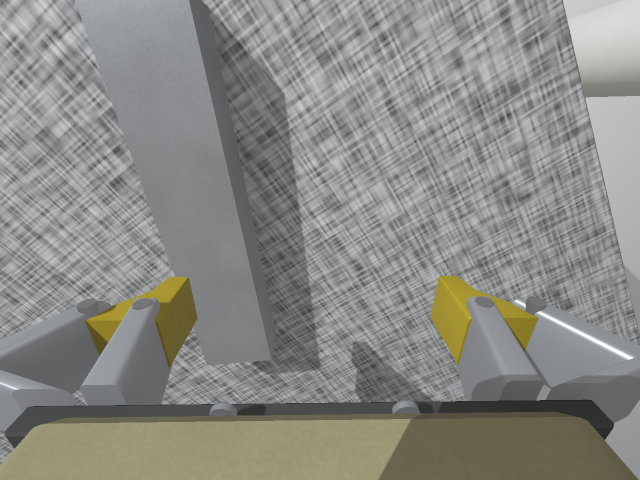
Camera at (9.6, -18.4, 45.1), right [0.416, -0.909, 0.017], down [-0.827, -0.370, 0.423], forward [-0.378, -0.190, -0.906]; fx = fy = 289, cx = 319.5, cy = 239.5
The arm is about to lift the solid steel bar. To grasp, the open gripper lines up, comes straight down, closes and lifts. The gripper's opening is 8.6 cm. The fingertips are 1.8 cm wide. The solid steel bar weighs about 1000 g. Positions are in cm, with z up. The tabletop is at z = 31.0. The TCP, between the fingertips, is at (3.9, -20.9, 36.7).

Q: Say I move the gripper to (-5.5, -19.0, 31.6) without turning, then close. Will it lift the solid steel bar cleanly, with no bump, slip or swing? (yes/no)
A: no

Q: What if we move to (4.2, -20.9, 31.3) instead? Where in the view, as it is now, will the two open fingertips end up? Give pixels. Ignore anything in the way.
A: (234, 231) and (399, 230)

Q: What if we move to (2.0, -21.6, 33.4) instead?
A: (223, 291) and (399, 290)

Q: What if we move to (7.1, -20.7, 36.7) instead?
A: (212, 219) and (485, 219)

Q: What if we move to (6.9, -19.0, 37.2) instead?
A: (147, 207) and (444, 207)

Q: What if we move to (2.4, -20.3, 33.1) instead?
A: (201, 272) and (379, 272)

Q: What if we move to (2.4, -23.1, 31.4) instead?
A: (262, 274) and (417, 273)

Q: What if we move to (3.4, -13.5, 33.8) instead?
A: (33, 202) and (249, 202)

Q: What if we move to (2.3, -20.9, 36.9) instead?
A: (180, 335) and (412, 333)
